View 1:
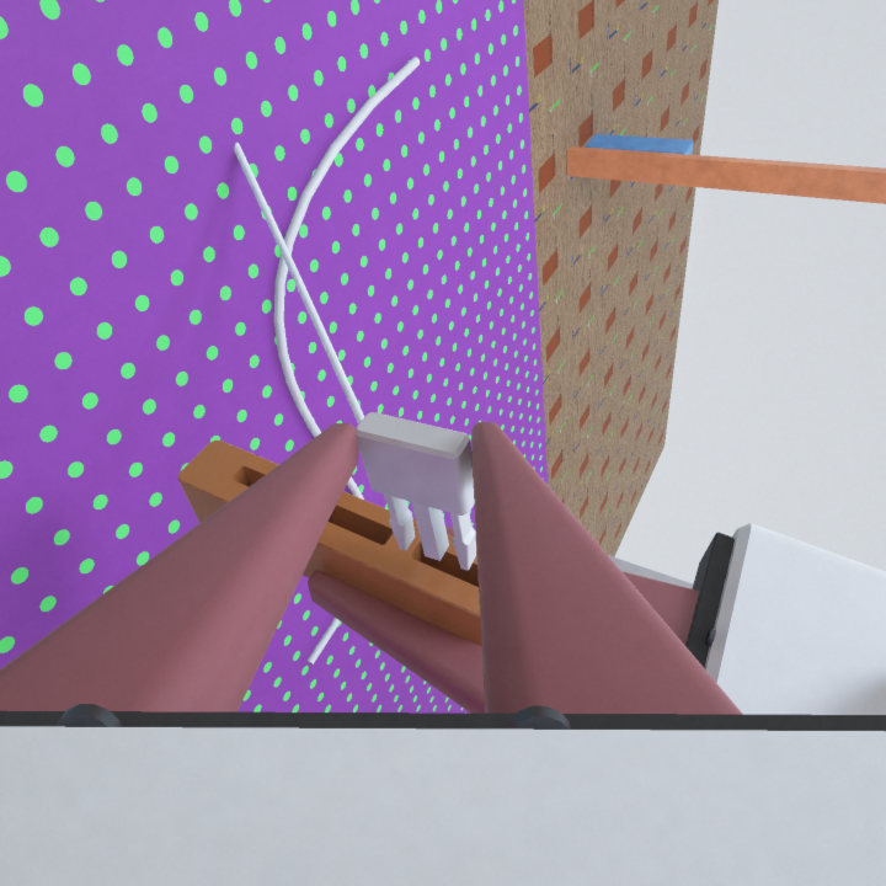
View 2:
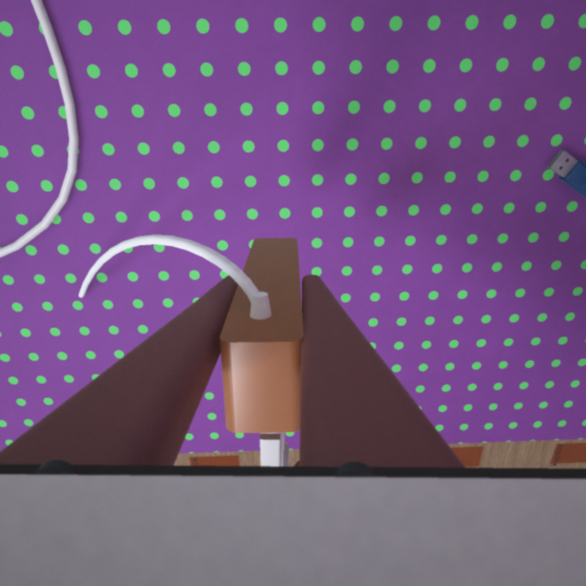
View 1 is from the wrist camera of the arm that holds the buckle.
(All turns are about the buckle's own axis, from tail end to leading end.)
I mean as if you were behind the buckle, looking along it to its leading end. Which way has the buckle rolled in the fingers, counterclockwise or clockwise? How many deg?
clockwise, 25°
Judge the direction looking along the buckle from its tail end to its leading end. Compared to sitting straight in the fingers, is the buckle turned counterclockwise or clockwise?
clockwise
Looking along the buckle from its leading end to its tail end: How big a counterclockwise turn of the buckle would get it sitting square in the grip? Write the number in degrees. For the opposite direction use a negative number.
-25
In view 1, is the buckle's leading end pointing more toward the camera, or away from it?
away
